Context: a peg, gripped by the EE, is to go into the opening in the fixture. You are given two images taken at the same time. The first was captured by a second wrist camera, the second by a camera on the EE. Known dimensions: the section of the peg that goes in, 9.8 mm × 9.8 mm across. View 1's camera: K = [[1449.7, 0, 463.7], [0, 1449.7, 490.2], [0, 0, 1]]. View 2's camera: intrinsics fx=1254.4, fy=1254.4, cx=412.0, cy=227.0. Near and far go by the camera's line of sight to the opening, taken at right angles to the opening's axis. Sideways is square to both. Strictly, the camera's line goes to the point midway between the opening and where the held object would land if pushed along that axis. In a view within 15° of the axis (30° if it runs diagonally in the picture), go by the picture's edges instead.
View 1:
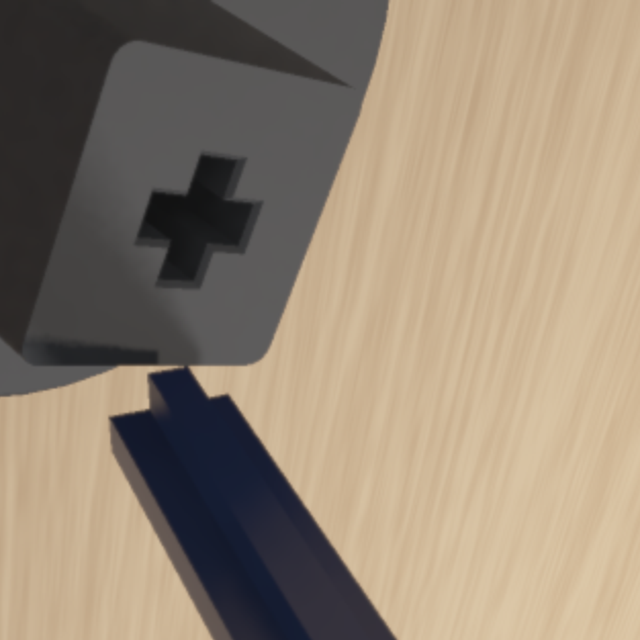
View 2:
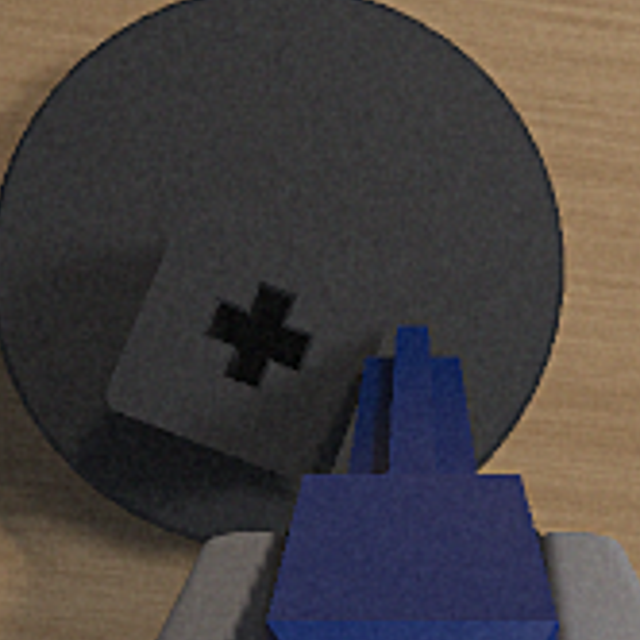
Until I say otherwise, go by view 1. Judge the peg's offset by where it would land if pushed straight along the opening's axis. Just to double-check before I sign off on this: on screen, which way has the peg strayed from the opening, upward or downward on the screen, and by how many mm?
Downward, 13.5 mm
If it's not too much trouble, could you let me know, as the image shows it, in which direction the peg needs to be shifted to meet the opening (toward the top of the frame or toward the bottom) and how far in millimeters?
Toward the top of the frame, 13.5 mm
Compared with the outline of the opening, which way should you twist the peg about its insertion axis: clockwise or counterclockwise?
Twist it clockwise.
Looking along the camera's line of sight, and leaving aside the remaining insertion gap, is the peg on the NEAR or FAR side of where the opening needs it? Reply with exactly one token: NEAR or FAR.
FAR
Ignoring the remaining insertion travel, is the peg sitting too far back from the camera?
Yes.
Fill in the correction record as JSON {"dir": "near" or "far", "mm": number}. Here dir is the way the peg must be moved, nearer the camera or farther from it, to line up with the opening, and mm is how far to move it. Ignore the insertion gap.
{"dir": "near", "mm": 9.5}
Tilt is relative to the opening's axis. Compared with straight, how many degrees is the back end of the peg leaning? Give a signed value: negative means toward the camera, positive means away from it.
-17°
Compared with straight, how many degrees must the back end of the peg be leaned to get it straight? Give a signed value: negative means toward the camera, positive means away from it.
+17°
